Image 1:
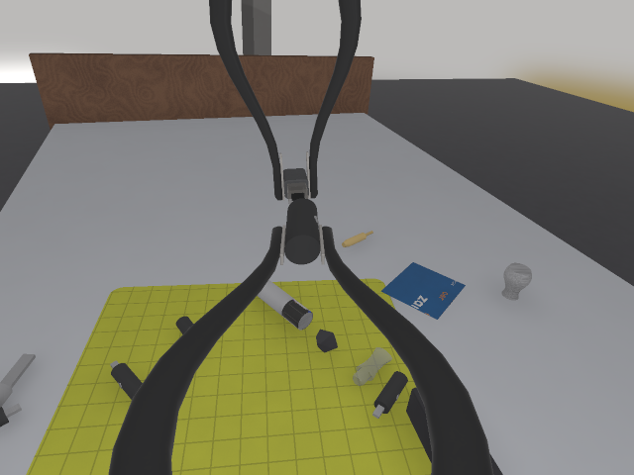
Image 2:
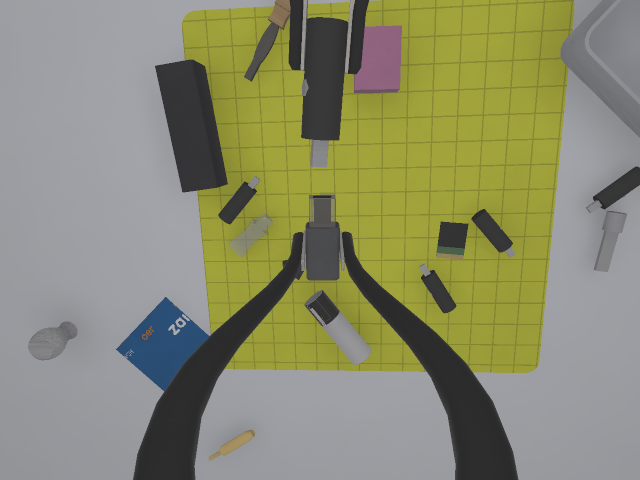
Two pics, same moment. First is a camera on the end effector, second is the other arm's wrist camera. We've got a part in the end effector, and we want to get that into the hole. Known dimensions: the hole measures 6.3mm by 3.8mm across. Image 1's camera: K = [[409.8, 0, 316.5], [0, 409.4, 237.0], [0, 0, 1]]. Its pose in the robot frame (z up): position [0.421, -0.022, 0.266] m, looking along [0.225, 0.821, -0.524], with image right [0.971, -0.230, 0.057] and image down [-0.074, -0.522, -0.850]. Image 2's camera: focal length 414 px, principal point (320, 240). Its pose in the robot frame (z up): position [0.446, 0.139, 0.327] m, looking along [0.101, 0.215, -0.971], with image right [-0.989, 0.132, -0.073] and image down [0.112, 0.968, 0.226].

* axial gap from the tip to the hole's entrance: 11.2 mm
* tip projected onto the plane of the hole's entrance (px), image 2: (318, 197)
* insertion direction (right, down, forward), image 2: [0.01, 0.95, 0.32]

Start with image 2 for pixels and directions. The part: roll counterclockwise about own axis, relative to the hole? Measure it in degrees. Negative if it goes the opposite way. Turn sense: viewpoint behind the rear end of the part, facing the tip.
16.2

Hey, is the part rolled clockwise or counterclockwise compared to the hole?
counterclockwise
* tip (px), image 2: (318, 166)

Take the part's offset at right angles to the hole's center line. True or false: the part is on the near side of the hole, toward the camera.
True

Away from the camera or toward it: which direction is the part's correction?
Away from the camera.
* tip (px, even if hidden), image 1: (302, 203)
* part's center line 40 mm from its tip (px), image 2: (326, 42)
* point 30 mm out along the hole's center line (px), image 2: (321, 111)

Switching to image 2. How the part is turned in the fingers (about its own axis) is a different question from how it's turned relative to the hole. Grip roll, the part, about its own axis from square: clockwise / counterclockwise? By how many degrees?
counterclockwise, 18.2°
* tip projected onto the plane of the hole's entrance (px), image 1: (300, 194)
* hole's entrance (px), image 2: (322, 196)
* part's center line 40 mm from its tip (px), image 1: (302, 242)
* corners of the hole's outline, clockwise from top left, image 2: (313, 195), (330, 195), (330, 197), (313, 198)
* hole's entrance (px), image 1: (298, 196)
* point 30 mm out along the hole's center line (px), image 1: (302, 221)

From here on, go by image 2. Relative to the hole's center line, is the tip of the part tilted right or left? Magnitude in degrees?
left, 4.3°

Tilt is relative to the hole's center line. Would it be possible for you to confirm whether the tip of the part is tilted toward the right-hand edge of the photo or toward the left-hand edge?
It is tilted toward the left-hand edge.
